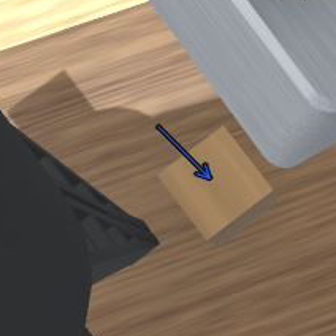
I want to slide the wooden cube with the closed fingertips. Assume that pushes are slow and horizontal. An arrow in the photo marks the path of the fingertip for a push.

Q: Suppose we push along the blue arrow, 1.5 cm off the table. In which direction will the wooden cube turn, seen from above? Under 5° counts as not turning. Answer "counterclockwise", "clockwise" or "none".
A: none
